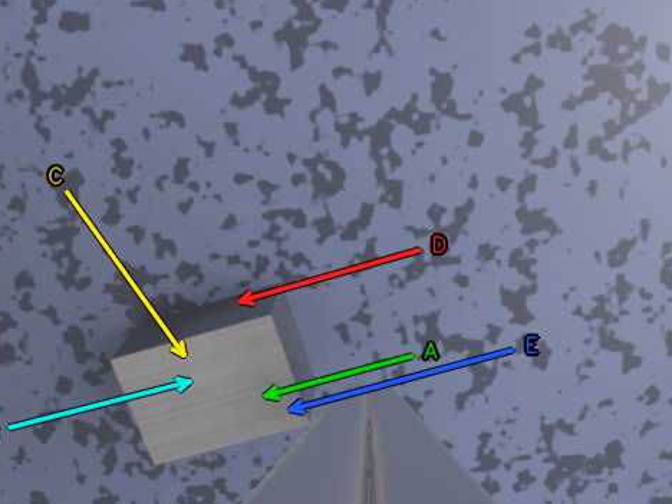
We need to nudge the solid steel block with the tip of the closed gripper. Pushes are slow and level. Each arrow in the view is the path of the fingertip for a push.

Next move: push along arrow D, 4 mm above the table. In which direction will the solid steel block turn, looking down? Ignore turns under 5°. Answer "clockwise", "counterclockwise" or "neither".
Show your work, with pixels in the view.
The push goes from [419, 250] to [240, 301].
In the view, it goes mostly left.
The center of mass is at [219, 371]. Projected to the push's height, it's at [224, 360].
The push's line passes above the center of mass.
Pushing left, above the center of mass, turns it counterclockwise.
Answer: counterclockwise
